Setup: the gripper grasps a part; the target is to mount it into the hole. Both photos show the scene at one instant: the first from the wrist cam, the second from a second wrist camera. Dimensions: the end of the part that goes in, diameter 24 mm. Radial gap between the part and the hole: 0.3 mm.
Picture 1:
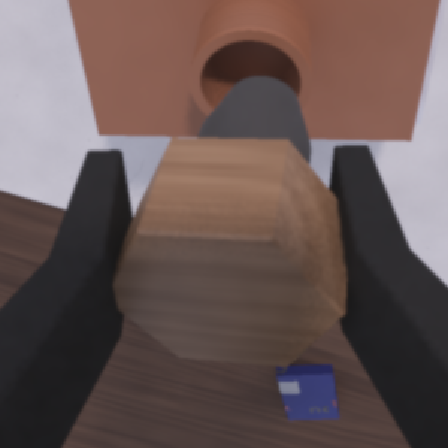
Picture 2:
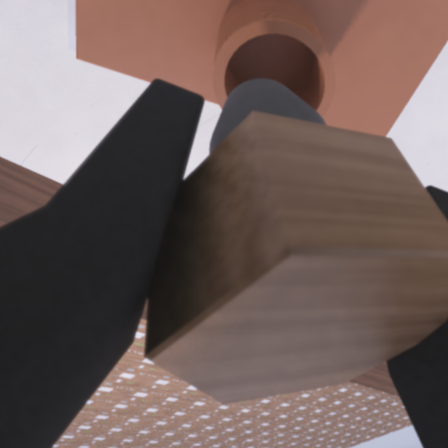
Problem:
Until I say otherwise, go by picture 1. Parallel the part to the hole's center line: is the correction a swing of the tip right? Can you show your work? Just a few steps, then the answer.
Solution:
Tip at (263, 106)
50 mm back along its center line: (223, 285)
If it were straight, that would be at (253, 285)
The difference has a component of 29.7 px left
At about 5.94 px/mm, that's 29.7 / 5.94 = 5.0 mm
Its back end leans asin(5.0 / 50) = 6° that way, so its tip points right
=> No
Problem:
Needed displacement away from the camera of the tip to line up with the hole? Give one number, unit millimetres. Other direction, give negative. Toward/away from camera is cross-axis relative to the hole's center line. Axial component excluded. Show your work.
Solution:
Picture 1: tip at (263, 106), hole at (250, 84)
Picture 2: tip at (261, 114), hole at (276, 87)
Let g be the gap along the axis, d the offset away from picture 1's camera, and s the offset to the right in picture 1
s ≈ 3.4 mm
In picture 1 it looks 4.7 mm out along the axis: 0.57 g + 0.82 d - 0.02 s = 4.7
In picture 2 it looks 5.2 mm out along the axis: 0.43 g - 0.76 d - 0.48 s = 5.2
Solving: g = 11.7 mm, d = -2.3 mm
=> 2.3
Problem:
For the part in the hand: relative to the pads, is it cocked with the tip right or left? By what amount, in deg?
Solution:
Right, 11°
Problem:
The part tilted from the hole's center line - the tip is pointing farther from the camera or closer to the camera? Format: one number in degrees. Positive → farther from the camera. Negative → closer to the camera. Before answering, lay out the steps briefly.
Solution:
If it were straight, the part would be seen about 37° from end-on
It's seen about 38° from end-on
Its back end leans 38 - 37 = 1° farther from the camera, so its tip points closer to the camera
=> -1
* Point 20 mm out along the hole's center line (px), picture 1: (245, 136)
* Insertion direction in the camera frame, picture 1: [0.06, -0.67, 0.74]
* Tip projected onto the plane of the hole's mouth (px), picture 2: (259, 90)
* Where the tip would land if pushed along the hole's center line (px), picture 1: (264, 77)
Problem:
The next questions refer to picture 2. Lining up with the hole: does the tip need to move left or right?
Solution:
Right
